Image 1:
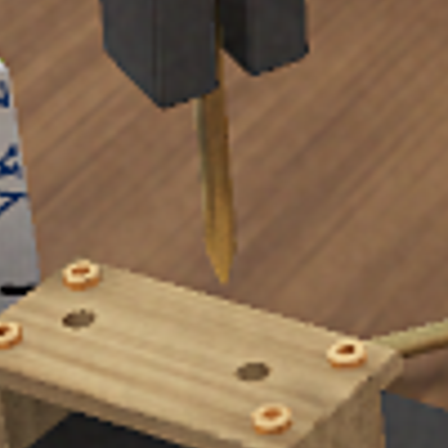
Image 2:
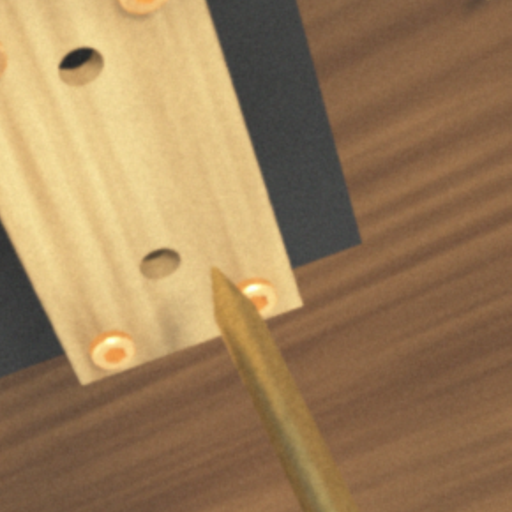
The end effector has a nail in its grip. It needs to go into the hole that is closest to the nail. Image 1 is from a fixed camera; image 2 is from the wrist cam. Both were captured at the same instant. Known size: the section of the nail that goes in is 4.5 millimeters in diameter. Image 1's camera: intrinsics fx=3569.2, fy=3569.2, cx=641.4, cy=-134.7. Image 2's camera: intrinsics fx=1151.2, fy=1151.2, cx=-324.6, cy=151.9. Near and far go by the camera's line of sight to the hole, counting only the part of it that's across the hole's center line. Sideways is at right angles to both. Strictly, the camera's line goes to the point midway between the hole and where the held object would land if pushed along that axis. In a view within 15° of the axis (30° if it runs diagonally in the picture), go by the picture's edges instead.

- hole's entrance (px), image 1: (253, 372)
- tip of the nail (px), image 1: (223, 283)
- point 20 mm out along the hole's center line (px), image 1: (237, 252)
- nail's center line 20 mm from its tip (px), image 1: (215, 171)
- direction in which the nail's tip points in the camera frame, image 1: [0.00, 0.85, 0.53]
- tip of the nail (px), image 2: (213, 268)
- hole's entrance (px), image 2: (160, 264)
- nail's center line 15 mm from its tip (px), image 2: (265, 376)
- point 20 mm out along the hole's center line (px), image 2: (226, 380)
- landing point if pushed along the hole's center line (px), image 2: (178, 211)
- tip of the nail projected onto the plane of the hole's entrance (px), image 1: (231, 346)

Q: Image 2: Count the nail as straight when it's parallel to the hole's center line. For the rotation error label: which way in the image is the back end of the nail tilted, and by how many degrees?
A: Left, 5°

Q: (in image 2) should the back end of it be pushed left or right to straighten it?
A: right

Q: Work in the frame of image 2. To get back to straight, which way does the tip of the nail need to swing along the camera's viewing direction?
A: Away from the camera

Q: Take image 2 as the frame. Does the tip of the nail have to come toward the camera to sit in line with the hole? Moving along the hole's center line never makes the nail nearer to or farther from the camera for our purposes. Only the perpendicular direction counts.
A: no

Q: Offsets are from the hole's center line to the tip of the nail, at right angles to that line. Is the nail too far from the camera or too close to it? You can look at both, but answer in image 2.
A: Too close to the camera, by 6 mm.

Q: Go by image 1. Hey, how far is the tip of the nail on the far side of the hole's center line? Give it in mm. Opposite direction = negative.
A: 8

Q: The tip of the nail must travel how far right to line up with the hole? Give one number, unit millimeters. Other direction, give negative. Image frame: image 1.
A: 3

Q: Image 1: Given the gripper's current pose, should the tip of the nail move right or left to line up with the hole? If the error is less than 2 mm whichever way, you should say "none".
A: right
